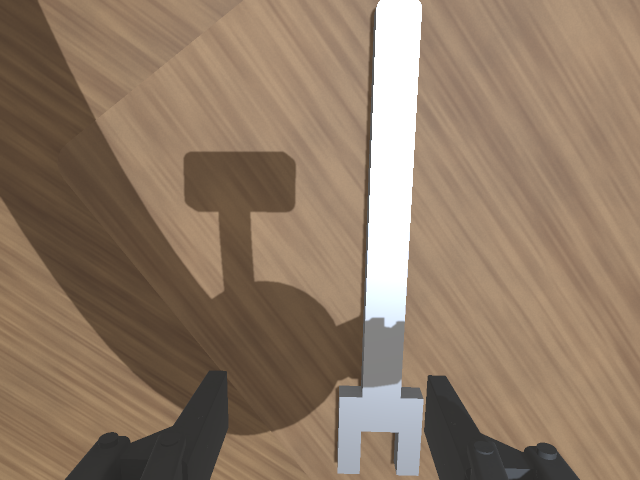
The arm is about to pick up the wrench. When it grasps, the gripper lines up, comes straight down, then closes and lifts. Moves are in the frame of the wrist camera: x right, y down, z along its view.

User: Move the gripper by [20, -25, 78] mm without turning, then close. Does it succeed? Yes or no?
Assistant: Yes

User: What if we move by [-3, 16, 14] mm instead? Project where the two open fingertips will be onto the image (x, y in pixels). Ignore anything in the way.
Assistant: [227, 429] and [409, 434]

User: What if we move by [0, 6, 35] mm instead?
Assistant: [245, 386] and [407, 389]
